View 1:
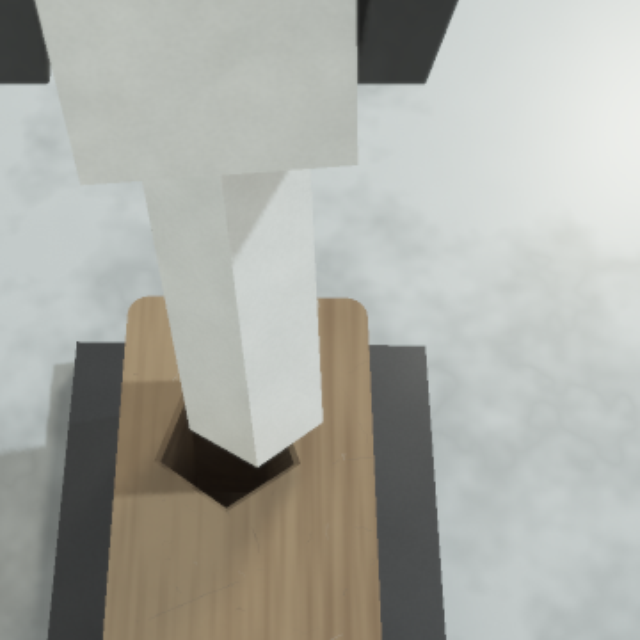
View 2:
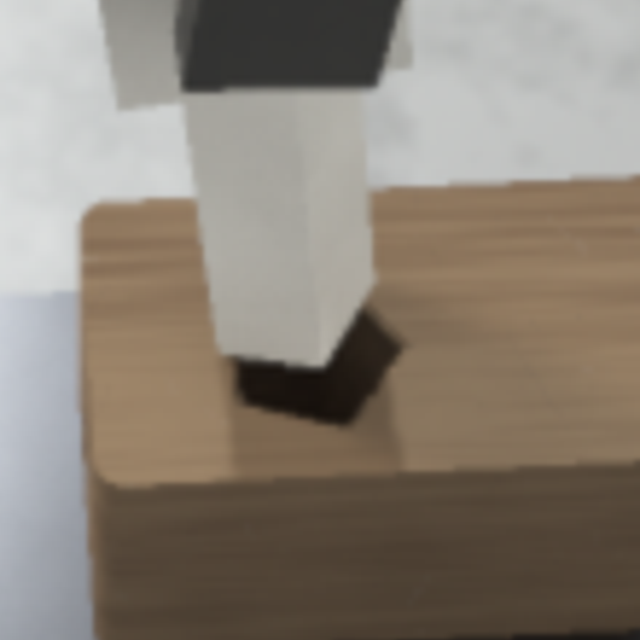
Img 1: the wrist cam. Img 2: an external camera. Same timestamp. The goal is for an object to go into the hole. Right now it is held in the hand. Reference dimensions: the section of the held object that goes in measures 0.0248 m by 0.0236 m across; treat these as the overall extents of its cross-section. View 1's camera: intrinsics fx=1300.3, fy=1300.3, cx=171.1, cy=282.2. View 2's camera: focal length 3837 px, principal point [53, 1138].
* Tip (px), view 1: [255, 409]
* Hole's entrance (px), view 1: [227, 441]
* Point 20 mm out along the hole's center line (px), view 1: [225, 391]
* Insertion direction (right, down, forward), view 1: [0.06, 0.54, 0.84]
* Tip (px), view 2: [284, 297]
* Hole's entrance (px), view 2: [311, 350]
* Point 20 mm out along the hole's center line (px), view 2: [319, 271]
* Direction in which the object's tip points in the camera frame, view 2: [0.11, 0.30, 0.95]
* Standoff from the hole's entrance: 6.0 mm
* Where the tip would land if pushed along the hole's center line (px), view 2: [283, 321]
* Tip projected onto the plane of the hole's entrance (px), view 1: [255, 423]
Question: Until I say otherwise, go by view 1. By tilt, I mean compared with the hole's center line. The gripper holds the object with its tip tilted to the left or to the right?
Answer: The tip is tilted to the right.
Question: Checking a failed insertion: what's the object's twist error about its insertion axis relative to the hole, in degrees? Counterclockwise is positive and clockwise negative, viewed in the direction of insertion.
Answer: 2°
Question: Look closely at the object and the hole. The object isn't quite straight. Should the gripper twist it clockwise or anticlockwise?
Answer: clockwise
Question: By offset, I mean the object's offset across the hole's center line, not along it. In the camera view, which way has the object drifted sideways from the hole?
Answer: To the right
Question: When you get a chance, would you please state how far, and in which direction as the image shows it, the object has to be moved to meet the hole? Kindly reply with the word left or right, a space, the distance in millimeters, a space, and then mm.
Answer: left 5.5 mm
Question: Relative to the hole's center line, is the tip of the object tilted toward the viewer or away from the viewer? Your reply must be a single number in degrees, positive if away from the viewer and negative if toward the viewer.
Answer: -6
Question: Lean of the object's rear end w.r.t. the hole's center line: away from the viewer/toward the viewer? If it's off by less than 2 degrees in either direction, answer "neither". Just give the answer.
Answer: Away
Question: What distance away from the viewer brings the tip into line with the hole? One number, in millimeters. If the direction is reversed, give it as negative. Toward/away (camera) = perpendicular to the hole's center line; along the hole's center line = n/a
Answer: -3.6
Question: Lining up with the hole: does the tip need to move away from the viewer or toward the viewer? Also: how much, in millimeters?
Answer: Toward, 3.6 mm
